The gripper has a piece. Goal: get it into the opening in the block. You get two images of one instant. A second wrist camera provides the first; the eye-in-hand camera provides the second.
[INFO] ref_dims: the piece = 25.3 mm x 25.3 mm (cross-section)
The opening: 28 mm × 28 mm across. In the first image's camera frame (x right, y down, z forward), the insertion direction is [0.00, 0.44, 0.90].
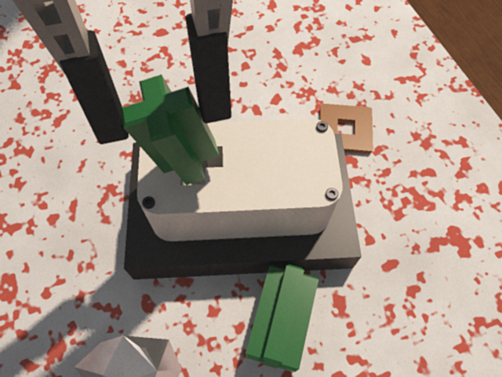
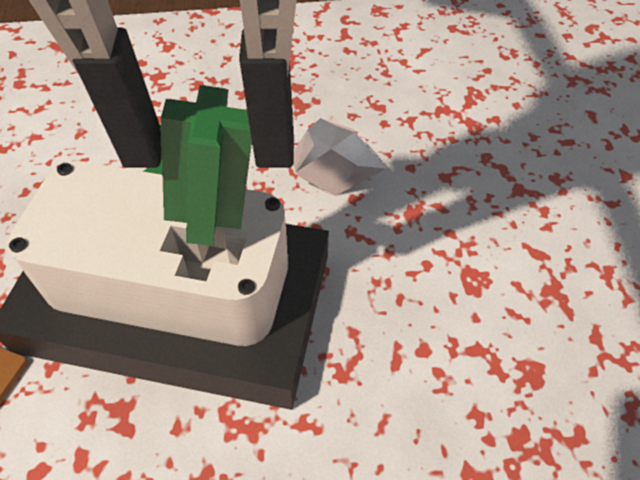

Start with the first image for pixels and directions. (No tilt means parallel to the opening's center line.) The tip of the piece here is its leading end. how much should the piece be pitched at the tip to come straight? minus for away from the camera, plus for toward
+4°
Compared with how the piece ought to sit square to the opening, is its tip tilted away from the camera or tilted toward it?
Away from the camera
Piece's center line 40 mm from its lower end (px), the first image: (160, 112)
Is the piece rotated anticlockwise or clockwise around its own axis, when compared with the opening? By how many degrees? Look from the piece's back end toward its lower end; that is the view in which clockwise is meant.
Anticlockwise, 11°
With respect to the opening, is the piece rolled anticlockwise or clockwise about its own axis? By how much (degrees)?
Anticlockwise, 11°
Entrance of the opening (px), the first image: (192, 157)
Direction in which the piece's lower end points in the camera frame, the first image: [0.14, 0.33, 0.93]
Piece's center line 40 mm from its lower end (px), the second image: (208, 125)
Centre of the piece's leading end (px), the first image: (190, 157)
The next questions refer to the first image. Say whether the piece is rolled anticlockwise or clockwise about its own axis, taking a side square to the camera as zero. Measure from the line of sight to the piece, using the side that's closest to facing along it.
Clockwise
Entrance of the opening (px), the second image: (203, 244)
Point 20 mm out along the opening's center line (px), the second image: (194, 209)
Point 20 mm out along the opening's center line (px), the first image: (187, 134)
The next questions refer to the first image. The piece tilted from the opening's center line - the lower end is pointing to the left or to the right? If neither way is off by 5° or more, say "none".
Right
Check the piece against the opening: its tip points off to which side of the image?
Right
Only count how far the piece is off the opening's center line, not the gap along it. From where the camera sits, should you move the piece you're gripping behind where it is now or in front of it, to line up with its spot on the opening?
Behind
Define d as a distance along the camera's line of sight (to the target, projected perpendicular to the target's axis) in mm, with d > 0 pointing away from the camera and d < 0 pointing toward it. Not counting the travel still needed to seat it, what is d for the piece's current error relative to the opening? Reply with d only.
-5
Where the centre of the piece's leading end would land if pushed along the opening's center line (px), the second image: (208, 233)
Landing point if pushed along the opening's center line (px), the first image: (192, 167)
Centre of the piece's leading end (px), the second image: (204, 217)
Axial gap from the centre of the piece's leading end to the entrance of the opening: 0.009 m
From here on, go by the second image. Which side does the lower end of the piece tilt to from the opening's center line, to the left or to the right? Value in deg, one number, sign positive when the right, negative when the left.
-11
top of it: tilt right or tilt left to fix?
left
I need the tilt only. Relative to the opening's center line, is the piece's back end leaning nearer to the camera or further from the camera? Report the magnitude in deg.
Further, 1°
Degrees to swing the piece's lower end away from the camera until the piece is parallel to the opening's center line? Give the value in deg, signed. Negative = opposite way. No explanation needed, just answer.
+1
